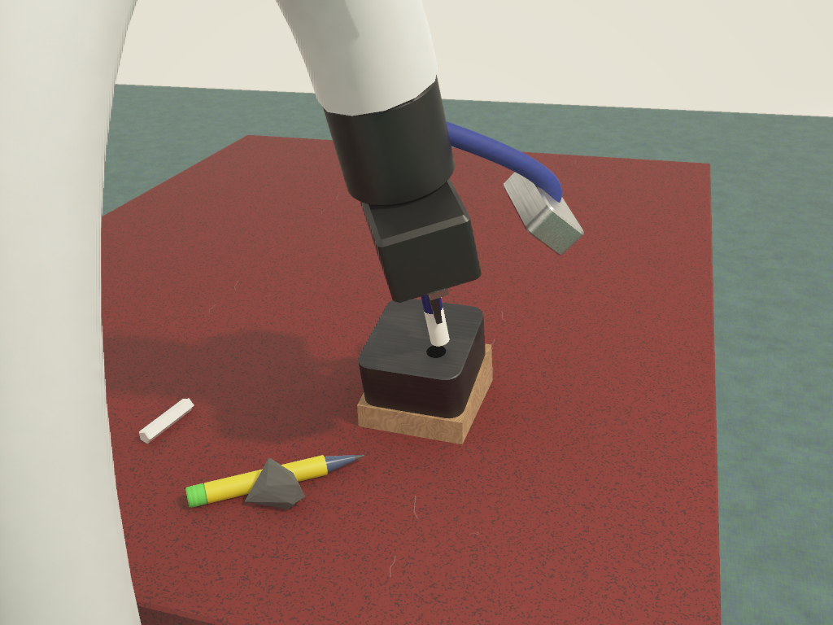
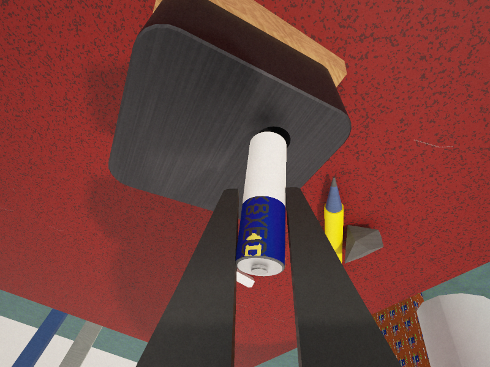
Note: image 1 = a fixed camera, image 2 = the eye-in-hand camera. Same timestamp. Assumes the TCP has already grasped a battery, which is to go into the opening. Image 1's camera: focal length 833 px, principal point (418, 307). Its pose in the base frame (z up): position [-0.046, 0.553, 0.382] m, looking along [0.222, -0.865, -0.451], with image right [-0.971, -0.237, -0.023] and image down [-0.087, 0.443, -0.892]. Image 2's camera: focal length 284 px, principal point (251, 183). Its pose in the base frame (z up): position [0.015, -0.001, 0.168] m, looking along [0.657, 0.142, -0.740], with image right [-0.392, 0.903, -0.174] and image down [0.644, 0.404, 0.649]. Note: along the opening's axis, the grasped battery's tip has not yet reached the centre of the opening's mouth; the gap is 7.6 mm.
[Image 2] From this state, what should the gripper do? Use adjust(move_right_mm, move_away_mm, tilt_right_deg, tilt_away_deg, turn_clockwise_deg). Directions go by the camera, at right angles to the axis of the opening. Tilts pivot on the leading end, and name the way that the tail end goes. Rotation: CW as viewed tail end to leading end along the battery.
adjust(2.0, 4.4, 6, -4, 0)
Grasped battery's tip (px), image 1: (440, 340)
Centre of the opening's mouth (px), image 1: (436, 351)
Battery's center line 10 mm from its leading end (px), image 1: (437, 330)
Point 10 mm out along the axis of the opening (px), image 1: (435, 341)
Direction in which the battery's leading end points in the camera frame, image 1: [0.18, 0.82, 0.54]
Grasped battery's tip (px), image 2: (268, 145)
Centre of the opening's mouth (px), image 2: (272, 141)
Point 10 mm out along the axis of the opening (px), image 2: (274, 156)
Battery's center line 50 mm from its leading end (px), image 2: (259, 267)
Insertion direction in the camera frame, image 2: [-0.01, -0.73, 0.68]
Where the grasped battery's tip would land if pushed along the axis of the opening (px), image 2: (267, 133)
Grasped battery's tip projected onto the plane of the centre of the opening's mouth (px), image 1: (440, 348)
